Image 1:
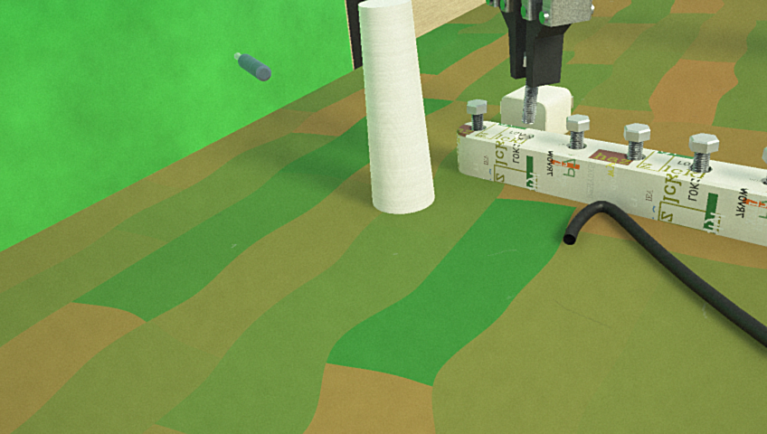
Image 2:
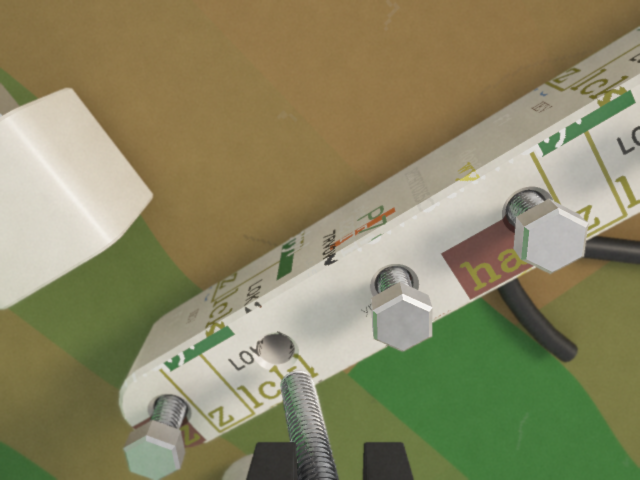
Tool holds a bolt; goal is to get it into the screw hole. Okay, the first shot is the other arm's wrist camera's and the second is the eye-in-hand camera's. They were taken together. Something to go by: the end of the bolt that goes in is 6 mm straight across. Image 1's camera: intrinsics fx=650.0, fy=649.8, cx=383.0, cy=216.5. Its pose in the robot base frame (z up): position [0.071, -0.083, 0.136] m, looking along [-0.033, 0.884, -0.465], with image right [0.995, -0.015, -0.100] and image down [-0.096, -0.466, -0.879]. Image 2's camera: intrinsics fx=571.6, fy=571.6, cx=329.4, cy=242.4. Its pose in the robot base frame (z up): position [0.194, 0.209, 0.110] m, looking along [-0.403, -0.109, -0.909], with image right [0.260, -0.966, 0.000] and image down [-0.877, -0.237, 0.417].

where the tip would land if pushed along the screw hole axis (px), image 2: (299, 353)
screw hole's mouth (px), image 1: (524, 136)
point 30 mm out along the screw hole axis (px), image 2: (257, 477)
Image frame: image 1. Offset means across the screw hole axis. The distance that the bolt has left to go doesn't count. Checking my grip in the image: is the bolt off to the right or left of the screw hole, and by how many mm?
Right, 1.6 mm
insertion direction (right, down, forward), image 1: [0.10, 0.88, 0.47]
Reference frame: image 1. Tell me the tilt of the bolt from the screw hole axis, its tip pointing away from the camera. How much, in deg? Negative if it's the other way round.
10
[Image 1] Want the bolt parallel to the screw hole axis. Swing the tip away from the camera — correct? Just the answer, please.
no
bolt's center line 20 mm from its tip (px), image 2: (315, 470)
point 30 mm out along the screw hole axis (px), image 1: (524, 73)
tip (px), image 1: (528, 121)
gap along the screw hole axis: 8.7 mm
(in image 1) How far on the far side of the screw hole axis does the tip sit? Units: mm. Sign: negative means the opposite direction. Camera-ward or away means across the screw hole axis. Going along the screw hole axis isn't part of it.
-4.1
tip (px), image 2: (296, 383)
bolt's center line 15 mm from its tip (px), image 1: (531, 91)
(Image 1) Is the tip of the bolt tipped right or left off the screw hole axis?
left
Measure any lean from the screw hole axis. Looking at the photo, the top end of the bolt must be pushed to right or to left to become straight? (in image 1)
left
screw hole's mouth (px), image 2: (275, 351)
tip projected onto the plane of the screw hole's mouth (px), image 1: (528, 139)
